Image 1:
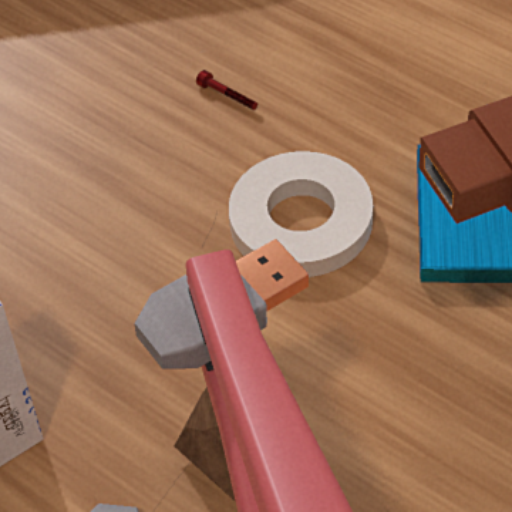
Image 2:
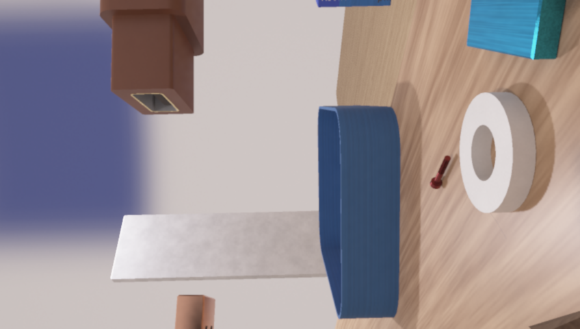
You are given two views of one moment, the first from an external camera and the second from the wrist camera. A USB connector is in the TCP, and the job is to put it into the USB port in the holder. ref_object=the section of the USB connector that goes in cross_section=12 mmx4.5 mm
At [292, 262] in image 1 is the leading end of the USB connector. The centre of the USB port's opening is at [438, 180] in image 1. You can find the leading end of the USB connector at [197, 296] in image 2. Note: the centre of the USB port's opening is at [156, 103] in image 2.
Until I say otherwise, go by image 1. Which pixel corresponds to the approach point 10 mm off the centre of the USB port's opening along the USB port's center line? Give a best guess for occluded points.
[397, 195]
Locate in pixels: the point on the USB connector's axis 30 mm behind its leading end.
[170, 333]
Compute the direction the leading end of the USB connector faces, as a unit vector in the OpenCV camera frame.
[0.77, -0.41, 0.48]
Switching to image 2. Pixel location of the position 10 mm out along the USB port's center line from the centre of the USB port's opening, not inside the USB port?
[155, 156]
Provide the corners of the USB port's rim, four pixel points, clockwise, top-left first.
[131, 94], [160, 93], [178, 110], [152, 111]
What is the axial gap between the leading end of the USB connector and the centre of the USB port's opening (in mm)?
35.0 mm
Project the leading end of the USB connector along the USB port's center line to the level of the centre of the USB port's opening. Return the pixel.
[197, 100]
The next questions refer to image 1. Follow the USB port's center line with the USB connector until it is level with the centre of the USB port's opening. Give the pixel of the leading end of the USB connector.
[439, 207]
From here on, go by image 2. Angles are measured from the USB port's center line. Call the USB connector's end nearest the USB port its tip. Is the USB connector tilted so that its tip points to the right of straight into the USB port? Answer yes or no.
yes
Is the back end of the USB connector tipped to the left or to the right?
left
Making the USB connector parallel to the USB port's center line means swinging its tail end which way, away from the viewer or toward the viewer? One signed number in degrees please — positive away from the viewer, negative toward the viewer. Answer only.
11.6
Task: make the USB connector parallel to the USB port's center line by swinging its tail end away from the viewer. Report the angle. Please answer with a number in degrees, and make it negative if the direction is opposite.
11.6
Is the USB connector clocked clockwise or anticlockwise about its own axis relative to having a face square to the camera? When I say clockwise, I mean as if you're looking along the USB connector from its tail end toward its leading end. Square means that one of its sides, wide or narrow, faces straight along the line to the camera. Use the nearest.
anticlockwise
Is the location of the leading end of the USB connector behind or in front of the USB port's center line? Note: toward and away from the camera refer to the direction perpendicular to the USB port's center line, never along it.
in front
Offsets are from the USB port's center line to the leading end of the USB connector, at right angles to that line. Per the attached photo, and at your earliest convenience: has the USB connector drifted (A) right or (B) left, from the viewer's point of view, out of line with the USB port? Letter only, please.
A
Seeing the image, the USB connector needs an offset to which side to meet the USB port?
The left
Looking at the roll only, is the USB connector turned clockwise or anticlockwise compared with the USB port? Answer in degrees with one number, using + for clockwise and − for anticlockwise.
0.0
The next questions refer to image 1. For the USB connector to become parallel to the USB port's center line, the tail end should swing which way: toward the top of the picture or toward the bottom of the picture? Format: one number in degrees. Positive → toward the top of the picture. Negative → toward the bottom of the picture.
9.1
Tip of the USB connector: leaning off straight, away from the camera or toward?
Away
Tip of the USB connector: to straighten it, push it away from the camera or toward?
Toward
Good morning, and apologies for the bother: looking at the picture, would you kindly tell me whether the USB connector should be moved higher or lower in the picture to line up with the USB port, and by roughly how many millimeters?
Higher, by 5.5 mm
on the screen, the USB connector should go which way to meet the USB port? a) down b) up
b
